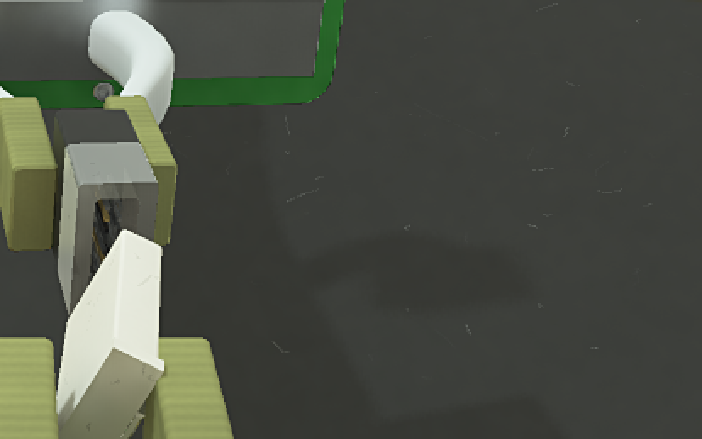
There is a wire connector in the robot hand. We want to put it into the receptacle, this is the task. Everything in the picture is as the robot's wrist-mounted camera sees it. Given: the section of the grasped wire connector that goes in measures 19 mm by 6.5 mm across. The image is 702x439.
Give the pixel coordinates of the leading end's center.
x=113, y=284

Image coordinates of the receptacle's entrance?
x=113, y=252

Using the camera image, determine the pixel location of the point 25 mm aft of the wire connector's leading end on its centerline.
x=103, y=398

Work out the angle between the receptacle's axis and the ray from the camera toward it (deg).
36.5°

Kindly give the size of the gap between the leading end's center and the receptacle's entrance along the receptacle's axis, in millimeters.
11.3 mm

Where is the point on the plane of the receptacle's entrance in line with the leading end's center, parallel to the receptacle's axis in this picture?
x=99, y=241

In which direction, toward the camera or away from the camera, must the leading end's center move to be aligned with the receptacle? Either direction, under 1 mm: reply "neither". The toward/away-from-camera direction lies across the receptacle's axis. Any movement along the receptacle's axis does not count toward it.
Away

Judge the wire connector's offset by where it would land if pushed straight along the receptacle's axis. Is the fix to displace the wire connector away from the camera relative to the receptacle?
Yes

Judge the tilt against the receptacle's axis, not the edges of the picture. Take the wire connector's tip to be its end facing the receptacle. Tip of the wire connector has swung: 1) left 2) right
2

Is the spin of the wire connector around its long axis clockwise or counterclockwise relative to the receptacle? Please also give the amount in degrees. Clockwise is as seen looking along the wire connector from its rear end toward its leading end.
Clockwise, 22.7°

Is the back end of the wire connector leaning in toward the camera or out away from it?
toward

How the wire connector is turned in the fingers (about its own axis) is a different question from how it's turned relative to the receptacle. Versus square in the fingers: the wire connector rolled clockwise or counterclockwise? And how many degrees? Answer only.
Clockwise, 24.5°

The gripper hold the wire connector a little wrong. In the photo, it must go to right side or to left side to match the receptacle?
Right side

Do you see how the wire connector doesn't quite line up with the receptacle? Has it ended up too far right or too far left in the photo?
It's ended up too far left.

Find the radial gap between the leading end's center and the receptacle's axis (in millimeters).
3.2 mm

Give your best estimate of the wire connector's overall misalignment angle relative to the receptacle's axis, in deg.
14.5°
